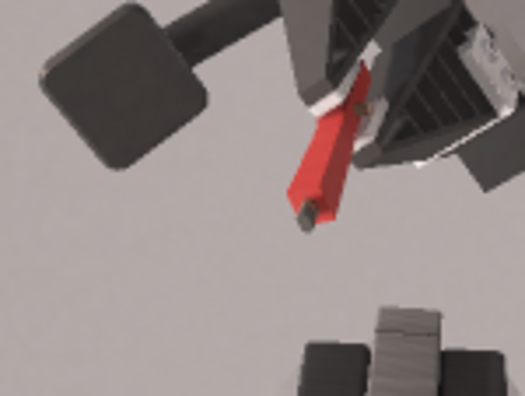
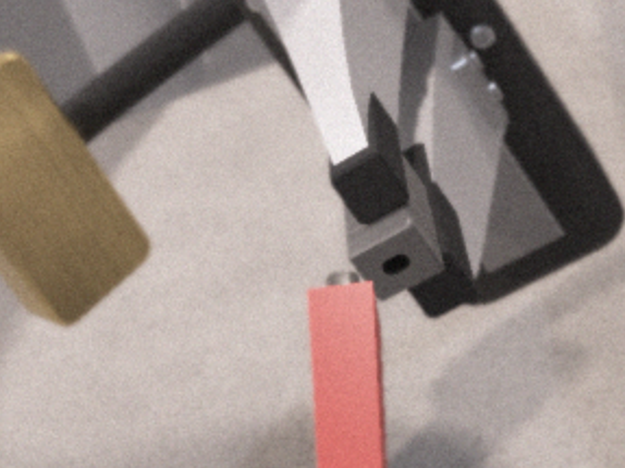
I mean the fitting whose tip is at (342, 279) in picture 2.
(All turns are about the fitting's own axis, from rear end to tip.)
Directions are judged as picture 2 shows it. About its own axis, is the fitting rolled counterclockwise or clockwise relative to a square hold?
counterclockwise

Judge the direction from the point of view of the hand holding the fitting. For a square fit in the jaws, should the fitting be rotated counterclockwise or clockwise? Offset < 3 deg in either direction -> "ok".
clockwise

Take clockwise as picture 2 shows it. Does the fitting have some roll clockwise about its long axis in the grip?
no
